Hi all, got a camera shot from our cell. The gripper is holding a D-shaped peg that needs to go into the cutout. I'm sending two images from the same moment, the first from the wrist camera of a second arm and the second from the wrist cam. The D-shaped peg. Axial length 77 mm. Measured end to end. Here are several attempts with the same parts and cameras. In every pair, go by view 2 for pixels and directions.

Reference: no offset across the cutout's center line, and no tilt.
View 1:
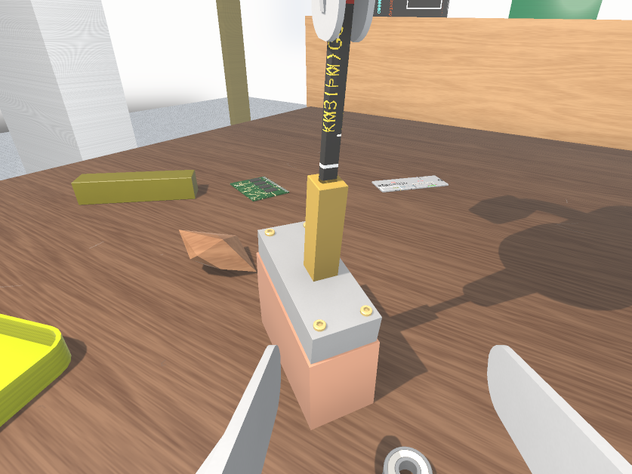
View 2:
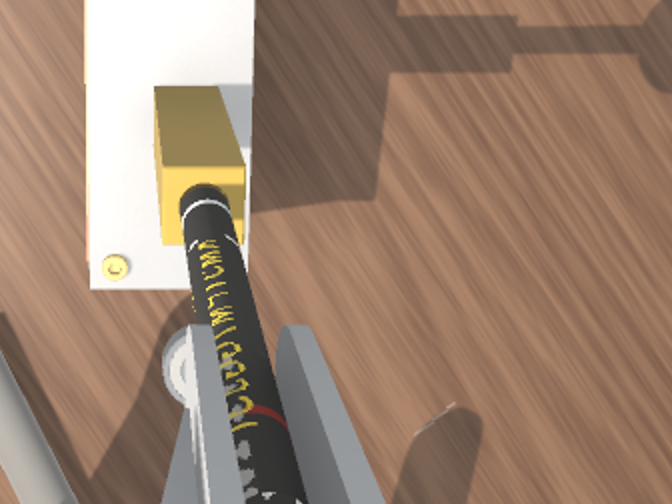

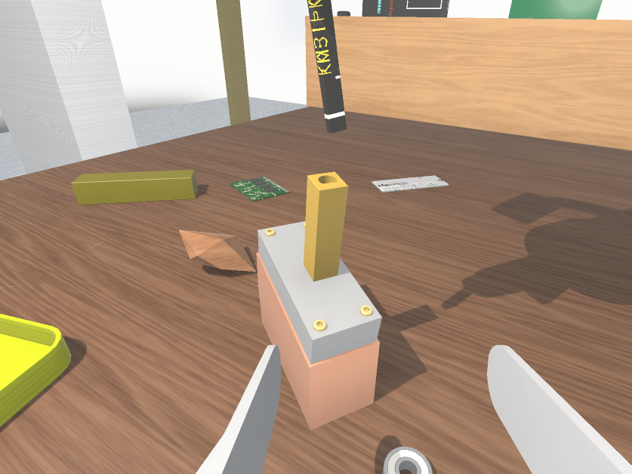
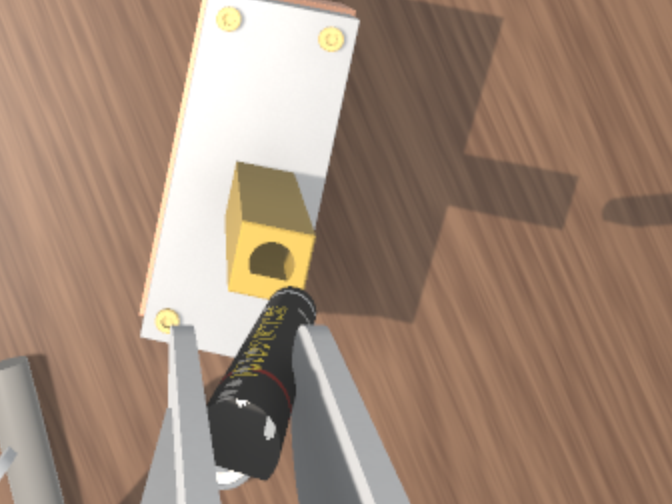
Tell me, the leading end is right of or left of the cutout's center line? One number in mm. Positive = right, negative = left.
1.8

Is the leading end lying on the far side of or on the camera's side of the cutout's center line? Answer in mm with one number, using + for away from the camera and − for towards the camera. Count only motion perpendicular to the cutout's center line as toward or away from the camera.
1.1

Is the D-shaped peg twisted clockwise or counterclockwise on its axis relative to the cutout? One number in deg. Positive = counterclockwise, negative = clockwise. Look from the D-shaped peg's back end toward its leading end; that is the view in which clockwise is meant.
-1

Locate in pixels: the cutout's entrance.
(271, 264)

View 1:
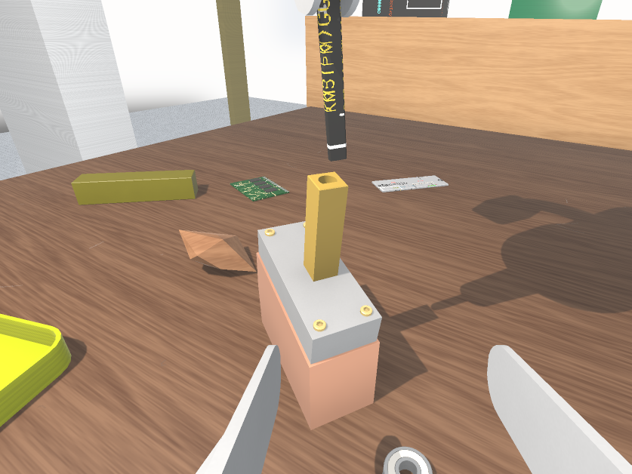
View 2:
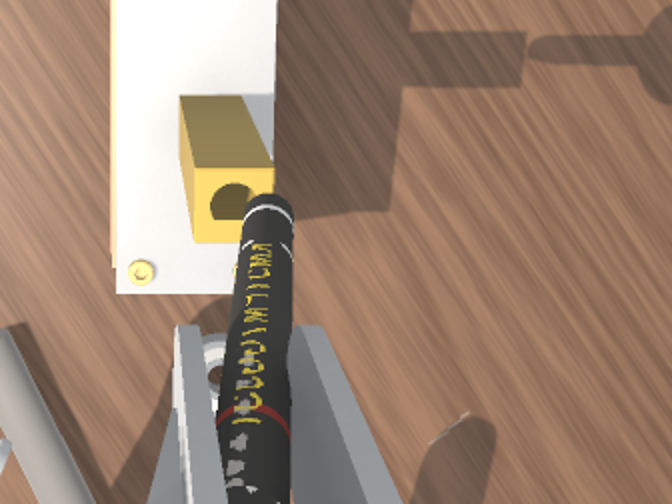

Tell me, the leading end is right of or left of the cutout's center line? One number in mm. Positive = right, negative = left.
4.8

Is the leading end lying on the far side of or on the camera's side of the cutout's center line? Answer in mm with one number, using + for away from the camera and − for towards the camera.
0.0

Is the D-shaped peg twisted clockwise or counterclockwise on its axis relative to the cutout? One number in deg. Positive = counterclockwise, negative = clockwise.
-12

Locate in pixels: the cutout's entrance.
(234, 206)

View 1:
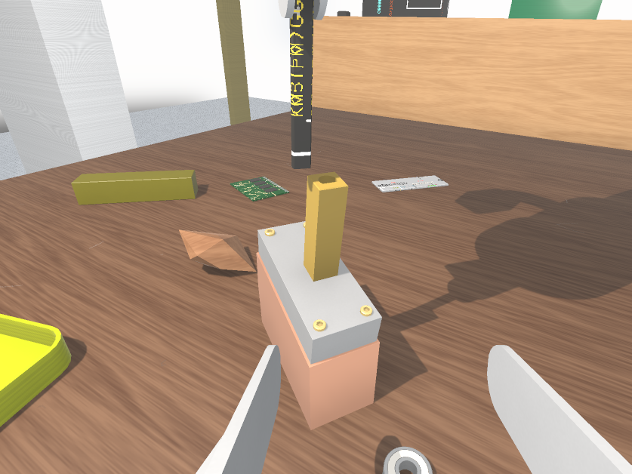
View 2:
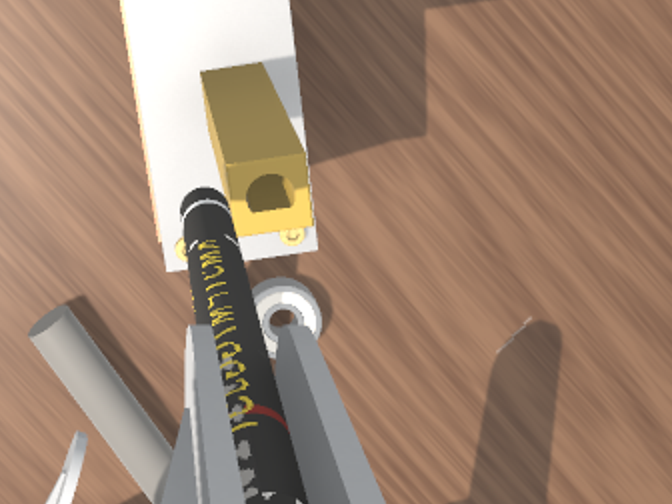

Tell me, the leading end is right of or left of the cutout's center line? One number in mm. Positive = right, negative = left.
-10.9

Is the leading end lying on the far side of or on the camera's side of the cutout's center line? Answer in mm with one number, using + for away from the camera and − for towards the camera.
-3.9

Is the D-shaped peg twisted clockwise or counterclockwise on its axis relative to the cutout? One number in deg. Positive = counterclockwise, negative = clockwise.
-9

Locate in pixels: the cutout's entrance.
(270, 196)
